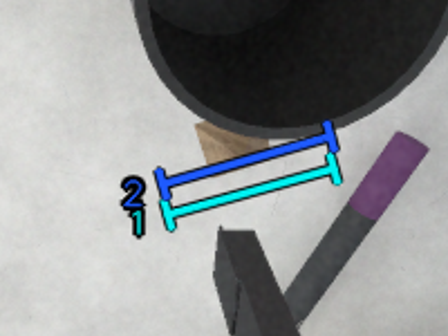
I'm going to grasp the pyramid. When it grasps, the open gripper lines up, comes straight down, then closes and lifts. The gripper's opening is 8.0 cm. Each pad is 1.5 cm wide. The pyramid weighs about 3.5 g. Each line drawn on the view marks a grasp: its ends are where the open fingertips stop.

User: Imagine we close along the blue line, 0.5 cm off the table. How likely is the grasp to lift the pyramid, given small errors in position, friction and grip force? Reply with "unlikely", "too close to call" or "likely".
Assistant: unlikely
